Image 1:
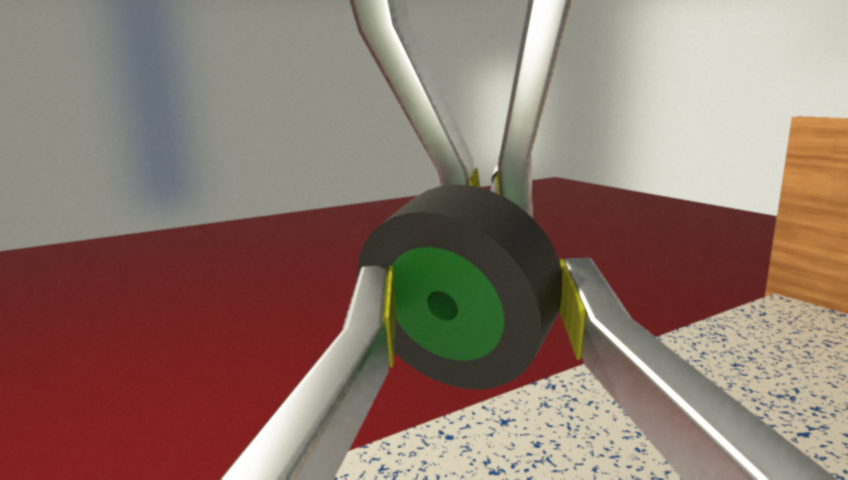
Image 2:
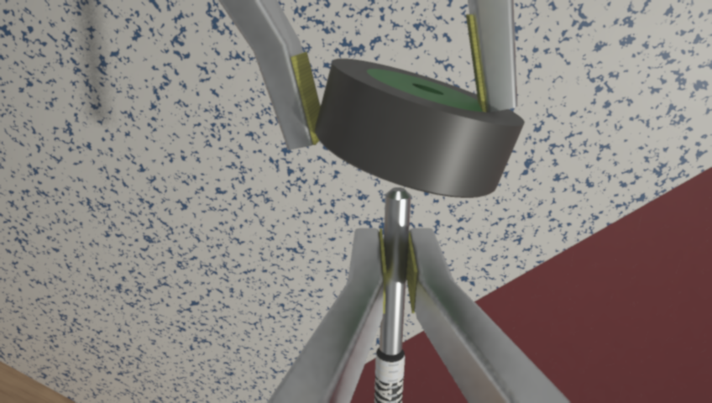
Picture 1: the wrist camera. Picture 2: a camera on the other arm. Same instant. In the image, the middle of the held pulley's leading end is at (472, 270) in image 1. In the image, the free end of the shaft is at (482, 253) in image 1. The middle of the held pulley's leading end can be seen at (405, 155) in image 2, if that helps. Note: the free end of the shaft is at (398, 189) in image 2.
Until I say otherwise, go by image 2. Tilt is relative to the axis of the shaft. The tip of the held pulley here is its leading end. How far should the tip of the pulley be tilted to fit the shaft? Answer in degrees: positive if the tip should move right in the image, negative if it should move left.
+15°
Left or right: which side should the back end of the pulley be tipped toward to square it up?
Left
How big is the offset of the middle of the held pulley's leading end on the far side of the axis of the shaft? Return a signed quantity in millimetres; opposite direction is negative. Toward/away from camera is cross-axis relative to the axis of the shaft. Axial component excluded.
-0.1
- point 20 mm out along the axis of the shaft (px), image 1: (473, 288)
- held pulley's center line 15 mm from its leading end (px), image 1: (450, 296)
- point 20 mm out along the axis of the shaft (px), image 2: (401, 123)
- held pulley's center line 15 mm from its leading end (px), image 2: (422, 106)
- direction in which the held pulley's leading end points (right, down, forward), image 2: [-0.27, 0.88, 0.38]
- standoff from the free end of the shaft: 10.6 mm
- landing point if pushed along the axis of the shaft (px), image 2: (403, 189)
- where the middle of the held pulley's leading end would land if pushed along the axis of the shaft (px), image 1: (478, 253)
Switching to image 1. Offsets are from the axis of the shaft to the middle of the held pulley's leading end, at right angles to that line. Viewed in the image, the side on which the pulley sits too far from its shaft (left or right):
Left
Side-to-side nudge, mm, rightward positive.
1.5 mm
